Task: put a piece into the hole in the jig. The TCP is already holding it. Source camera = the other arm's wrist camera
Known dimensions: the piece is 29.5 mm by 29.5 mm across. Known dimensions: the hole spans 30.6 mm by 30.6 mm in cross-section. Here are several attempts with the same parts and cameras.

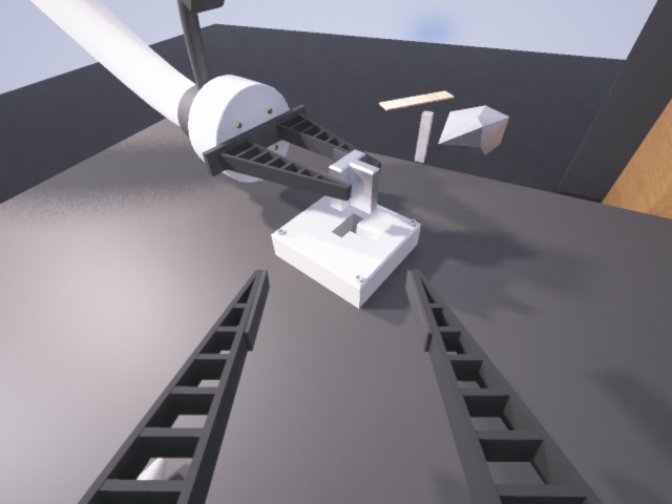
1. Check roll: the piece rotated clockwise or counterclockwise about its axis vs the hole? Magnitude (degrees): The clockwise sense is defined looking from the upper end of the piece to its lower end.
0.0 degrees
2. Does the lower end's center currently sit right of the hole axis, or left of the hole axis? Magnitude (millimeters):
0.0 mm
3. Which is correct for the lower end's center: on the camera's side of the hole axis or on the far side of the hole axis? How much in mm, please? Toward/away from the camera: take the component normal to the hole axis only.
0.0 mm
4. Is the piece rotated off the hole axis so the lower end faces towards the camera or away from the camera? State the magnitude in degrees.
0.0 degrees
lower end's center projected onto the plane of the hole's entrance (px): (356, 229)

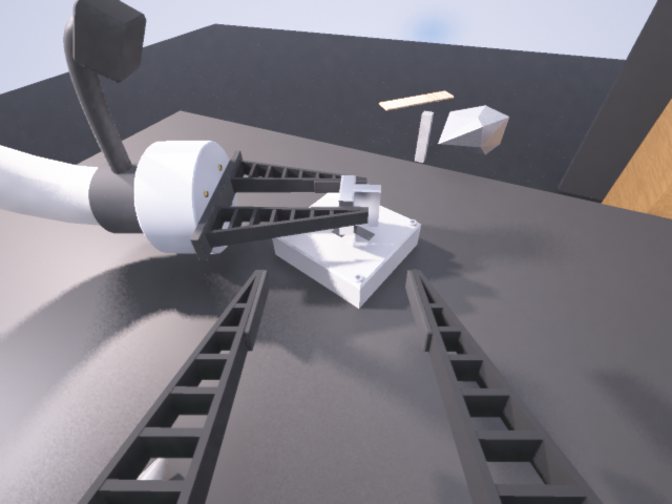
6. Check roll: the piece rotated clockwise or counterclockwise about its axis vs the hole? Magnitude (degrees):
counterclockwise, 33.5 degrees
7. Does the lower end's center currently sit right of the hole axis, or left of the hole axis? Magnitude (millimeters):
right, 2.0 mm
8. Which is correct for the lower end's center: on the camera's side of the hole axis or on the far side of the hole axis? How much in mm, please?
camera's side, 1.6 mm
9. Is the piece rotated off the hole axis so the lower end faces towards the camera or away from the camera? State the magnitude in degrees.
away, 2.8 degrees
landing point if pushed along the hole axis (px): (359, 231)

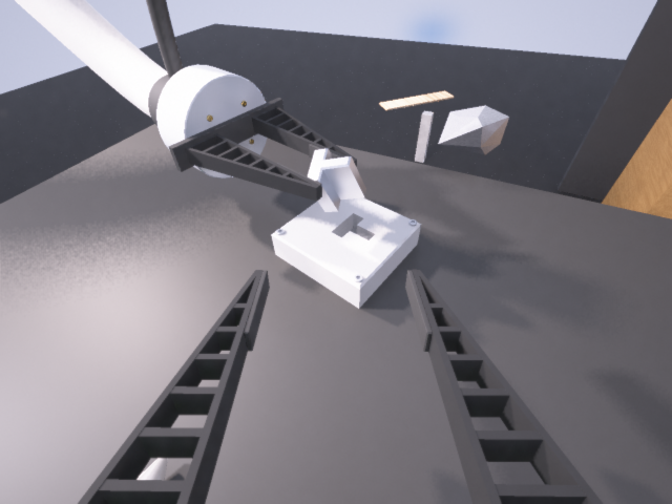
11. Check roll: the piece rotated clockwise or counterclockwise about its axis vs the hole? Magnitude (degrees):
counterclockwise, 25.2 degrees
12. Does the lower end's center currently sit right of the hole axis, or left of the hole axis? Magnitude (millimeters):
left, 7.9 mm
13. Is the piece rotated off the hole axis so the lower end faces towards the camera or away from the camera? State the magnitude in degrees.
away, 14.9 degrees
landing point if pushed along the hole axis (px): (347, 229)

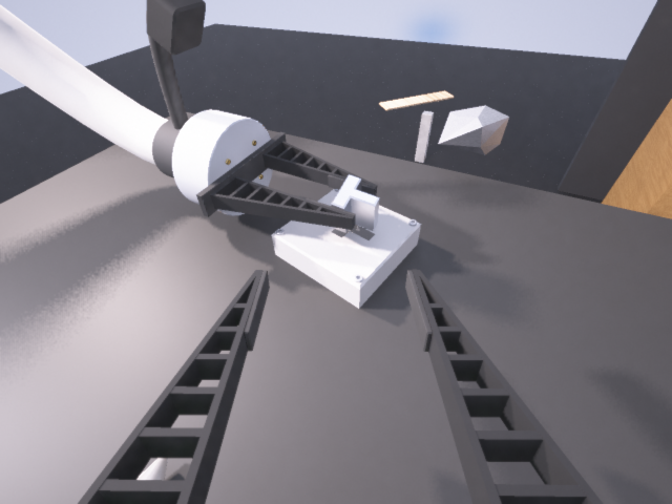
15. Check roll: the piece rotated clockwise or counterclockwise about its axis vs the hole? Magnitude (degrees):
counterclockwise, 11.3 degrees
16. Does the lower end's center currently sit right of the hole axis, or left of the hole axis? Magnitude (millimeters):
right, 1.4 mm
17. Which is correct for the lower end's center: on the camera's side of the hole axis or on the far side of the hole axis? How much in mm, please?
far side, 2.5 mm
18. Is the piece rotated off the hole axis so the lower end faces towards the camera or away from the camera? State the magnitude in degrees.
away, 17.2 degrees
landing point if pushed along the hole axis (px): (358, 227)

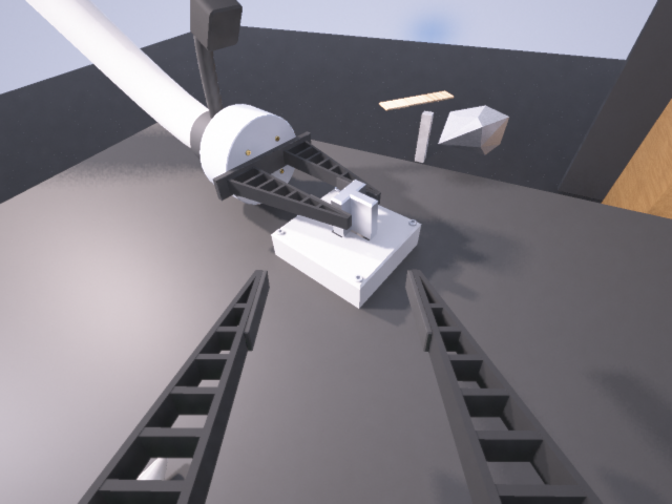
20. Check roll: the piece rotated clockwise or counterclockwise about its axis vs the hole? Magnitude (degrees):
clockwise, 1.2 degrees
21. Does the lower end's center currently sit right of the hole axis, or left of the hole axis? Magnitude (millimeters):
right, 1.9 mm
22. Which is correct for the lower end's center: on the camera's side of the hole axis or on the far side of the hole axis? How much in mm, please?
camera's side, 1.4 mm
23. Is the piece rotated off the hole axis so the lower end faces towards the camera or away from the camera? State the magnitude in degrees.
away, 3.3 degrees
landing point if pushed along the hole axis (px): (359, 230)

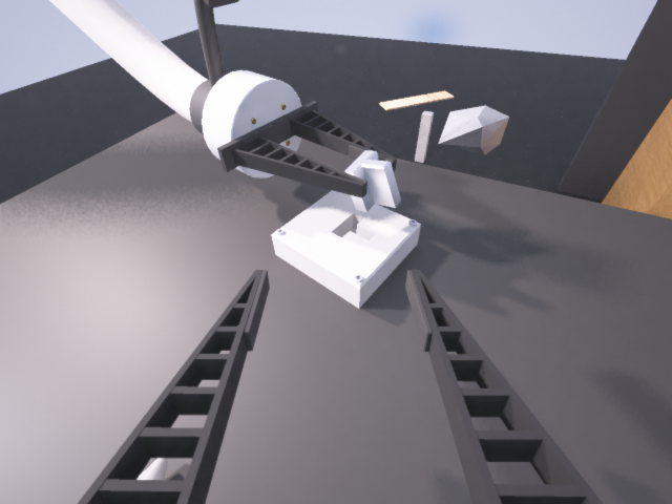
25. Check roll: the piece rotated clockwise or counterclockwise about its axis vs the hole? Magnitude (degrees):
0.0 degrees
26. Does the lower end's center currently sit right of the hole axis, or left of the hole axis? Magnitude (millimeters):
right, 19.0 mm
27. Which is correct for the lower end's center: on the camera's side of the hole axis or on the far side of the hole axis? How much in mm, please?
far side, 4.8 mm
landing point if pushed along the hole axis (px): (380, 227)
